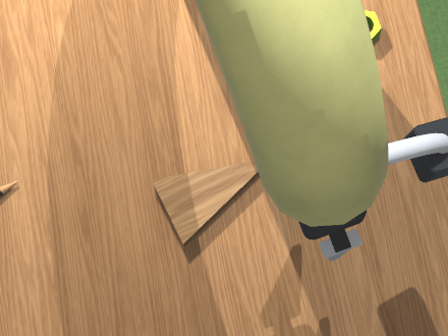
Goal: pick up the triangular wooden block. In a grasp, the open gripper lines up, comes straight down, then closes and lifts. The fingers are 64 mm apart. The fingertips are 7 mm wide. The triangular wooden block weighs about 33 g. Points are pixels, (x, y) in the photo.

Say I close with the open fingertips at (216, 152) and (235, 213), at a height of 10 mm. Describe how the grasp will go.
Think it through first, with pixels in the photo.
Way in: clear.
The fingers overlap it by 3 mm from their tips.
Width at the pads: 34 mm
Once gripped, the pads press on it about 20° from head-on.
Weight: about 33 g
Center of mass: (203, 195), 25 mm horizontally from the middle of where it's gripped
The pads can hold that.
Answer: It's held firmly, and lifts cleanly.
